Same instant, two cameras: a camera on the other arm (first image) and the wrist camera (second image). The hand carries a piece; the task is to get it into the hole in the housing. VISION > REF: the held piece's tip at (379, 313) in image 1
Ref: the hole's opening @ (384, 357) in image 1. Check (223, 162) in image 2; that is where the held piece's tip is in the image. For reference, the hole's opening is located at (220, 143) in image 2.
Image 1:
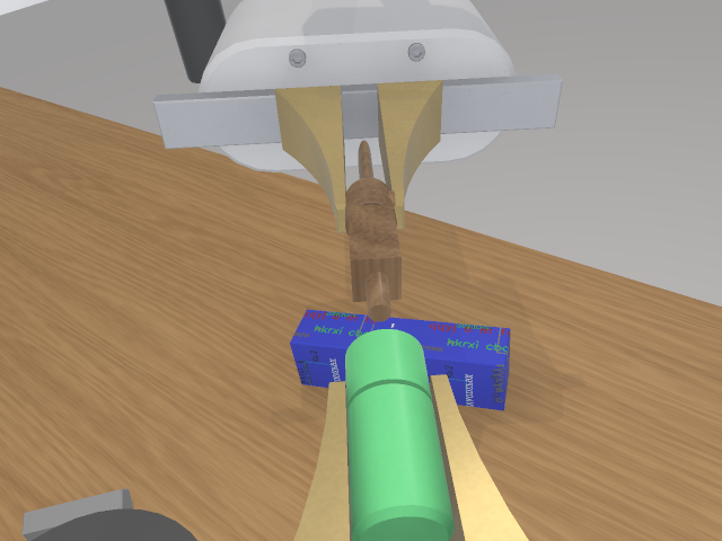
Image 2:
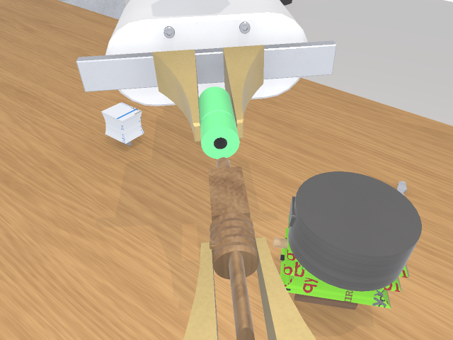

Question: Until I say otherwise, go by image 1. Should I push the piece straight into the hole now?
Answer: Yes. It's lined up and straight, so push it straight in.
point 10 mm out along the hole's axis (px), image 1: (380, 316)
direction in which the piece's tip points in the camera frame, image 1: [0.05, 0.62, -0.78]
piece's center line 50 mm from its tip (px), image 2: (241, 303)
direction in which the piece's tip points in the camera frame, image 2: [-0.09, -0.62, 0.78]
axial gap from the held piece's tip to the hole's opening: 10.9 mm
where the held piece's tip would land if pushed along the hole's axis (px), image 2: (220, 143)
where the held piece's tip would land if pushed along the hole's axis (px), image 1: (384, 357)
